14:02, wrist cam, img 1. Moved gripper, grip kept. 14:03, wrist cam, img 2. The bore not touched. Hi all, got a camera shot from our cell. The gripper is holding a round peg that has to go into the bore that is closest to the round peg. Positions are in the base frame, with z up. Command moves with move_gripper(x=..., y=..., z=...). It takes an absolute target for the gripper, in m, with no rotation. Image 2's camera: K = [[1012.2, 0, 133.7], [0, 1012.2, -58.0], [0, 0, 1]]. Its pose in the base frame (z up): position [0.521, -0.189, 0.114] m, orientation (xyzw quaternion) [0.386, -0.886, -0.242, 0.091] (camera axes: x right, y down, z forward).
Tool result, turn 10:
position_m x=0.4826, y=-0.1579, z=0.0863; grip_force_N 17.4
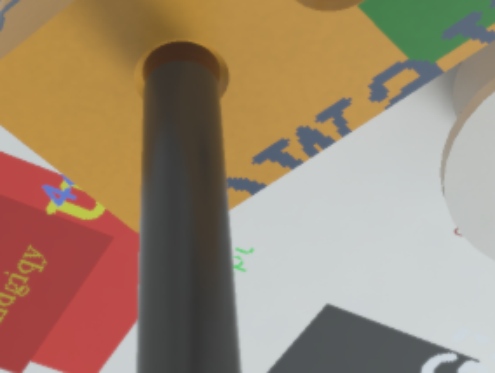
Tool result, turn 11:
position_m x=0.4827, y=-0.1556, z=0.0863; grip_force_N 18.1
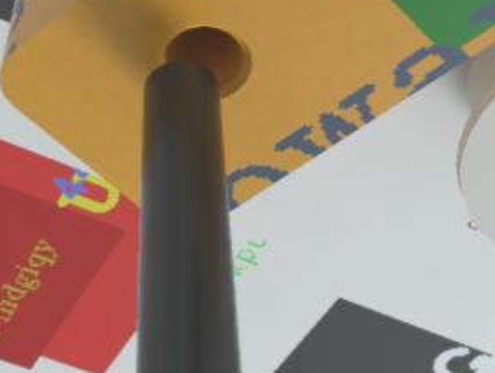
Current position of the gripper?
x=0.4827, y=-0.1556, z=0.0863

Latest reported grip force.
18.1 N

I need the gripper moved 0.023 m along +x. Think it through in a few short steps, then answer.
Now at x=0.4827, y=-0.1556, z=0.0863
Move by x=0.0230, y=0.0000, z=0.0000
x: 0.4827 + 0.0230 = 0.5057
y: -0.1556 + 0.0000 = -0.1556
z: 0.0863 + 0.0000 = 0.0863
=> move_gripper(x=0.5057, y=-0.1556, z=0.0863)
